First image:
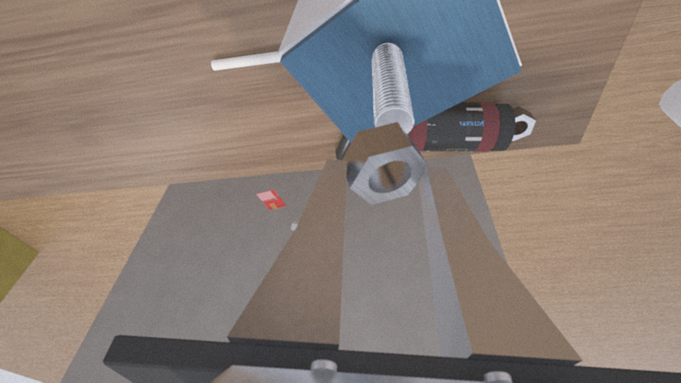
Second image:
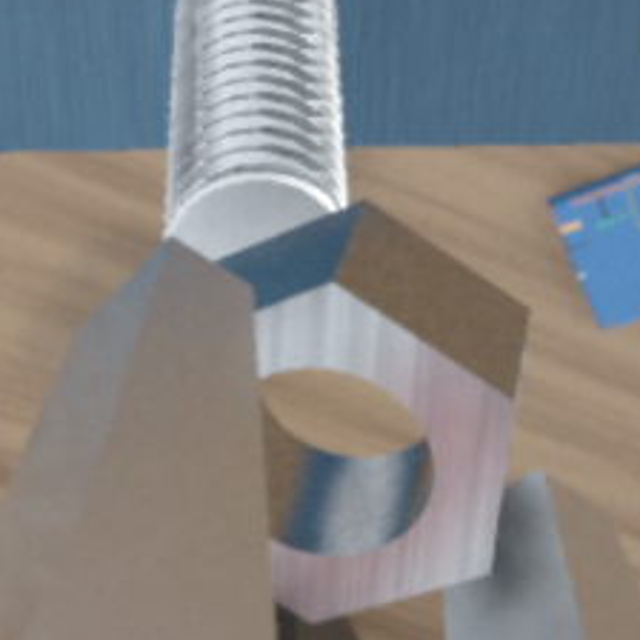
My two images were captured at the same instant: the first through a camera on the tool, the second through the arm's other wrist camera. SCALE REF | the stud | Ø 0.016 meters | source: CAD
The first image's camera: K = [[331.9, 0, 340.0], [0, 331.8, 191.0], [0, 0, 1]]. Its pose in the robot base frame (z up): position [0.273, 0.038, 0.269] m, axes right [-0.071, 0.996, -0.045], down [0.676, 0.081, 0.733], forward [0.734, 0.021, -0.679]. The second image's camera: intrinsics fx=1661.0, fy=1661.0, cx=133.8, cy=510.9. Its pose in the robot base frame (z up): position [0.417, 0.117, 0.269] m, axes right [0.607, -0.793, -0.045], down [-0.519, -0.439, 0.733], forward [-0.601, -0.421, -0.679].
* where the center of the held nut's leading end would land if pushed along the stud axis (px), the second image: [346, 261]
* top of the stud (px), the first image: [394, 124]
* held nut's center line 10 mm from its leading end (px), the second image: [330, 438]
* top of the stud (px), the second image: [257, 251]
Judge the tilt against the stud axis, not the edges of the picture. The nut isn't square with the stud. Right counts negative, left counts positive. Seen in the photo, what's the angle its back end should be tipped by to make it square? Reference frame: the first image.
16.5°
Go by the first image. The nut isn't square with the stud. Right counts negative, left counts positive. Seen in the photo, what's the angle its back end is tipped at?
-16.5°
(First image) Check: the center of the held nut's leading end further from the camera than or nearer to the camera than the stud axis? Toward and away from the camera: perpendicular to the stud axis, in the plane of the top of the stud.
further
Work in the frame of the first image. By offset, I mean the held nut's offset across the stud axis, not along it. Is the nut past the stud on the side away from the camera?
Yes
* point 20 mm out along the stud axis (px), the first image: [397, 157]
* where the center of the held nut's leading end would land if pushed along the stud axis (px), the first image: [376, 131]
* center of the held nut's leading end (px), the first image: [377, 152]
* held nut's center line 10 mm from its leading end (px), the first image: [386, 170]
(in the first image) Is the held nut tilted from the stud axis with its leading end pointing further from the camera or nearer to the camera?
nearer
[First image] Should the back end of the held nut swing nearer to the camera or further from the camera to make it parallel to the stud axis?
nearer
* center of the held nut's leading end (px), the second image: [353, 370]
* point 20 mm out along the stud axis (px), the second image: [258, 417]
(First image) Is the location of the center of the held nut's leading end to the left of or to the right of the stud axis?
left
